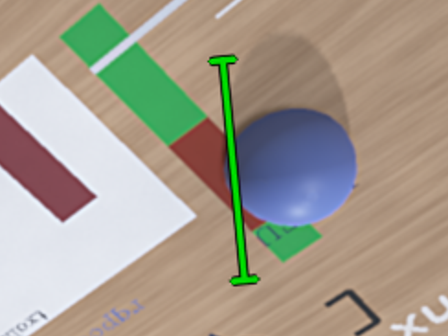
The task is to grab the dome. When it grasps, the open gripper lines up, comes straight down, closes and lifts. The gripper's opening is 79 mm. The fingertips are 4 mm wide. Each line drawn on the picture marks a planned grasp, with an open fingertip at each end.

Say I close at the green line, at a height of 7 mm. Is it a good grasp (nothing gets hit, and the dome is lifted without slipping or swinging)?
No
